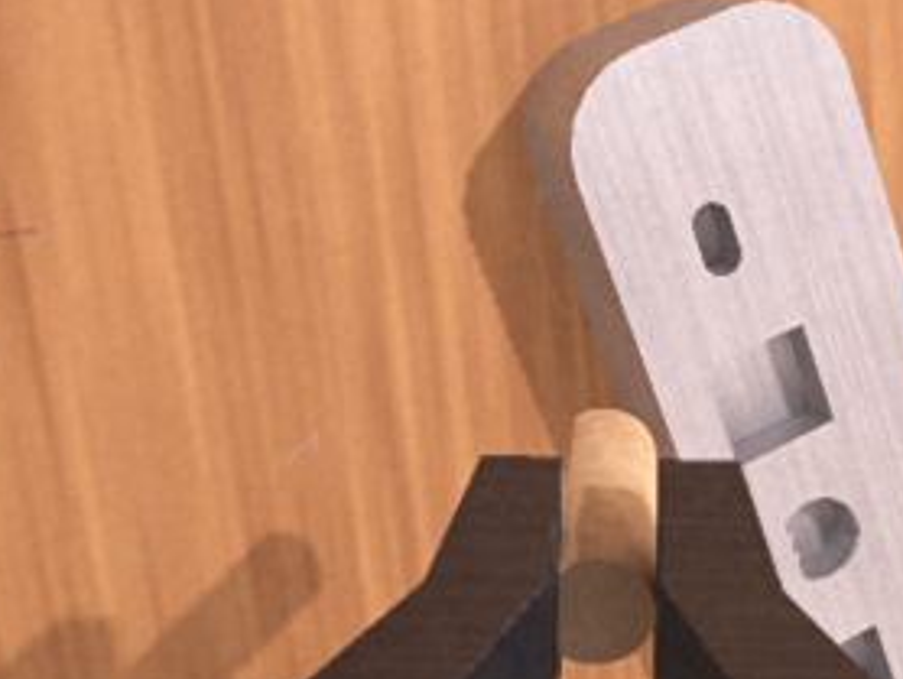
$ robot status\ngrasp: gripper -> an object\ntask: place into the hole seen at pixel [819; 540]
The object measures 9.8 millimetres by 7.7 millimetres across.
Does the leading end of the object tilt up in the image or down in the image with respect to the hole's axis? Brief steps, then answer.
Leading end at (604, 455)
20 mm back along its center line: (596, 564)
If it were straight, that would be at (679, 530)
The difference has a component of 29.7 px down in the image
At about 11.15 px/mm, that's 29.7 / 11.15 = 2.7 mm
Its rear end leans asin(2.7 / 20) = 8° that way, so its leading end points up in the image
Answer: up
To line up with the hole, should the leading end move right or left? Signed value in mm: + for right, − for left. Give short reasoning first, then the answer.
Leading end at (604, 455), hole at (819, 540)
Gap along the axis ≈ 36.5 mm
Pushed straight in, it lands at (505, 356)
Its miss has a component of 316.8 px left
Scale that way ≈ 7.57 px/mm
Offset = 316.8 / 7.57 = 41.8 mm
Answer: 41.8
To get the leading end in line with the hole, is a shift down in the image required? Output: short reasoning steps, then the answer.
Leading end at (604, 455), hole at (819, 540)
Gap along the axis ≈ 36.5 mm
Pushed straight in, it lands at (505, 356)
Its miss has a component of 220.7 px up in the image
Scale that way ≈ 7.62 px/mm
Offset = 220.7 / 7.62 = 29.0 mm
Answer: yes
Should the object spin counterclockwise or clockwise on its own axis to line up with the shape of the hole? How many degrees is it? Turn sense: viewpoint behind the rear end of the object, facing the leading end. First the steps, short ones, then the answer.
Across its leading end, its midline runs from (564, 454) to (644, 455)
Matched to the hole, that would run from (566, 466) to (642, 443)
So it's rolled about 20° clockwise
Answer: 20° counterclockwise
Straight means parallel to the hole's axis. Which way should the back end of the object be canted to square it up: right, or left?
It should be canted right.
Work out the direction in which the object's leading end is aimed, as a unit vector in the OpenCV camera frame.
[0.01, -0.37, 0.93]
